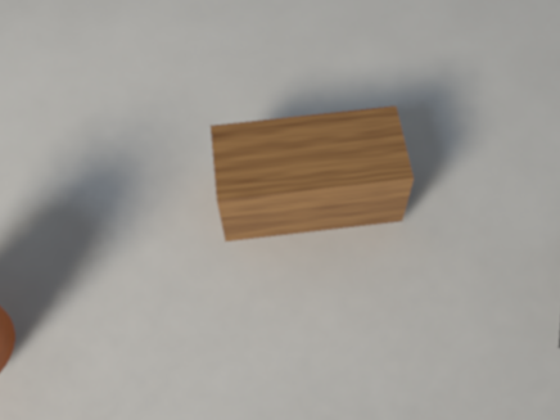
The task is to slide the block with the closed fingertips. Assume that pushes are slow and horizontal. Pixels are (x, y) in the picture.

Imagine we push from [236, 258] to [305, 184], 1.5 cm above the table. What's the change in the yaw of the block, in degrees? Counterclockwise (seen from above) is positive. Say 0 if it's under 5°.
-25
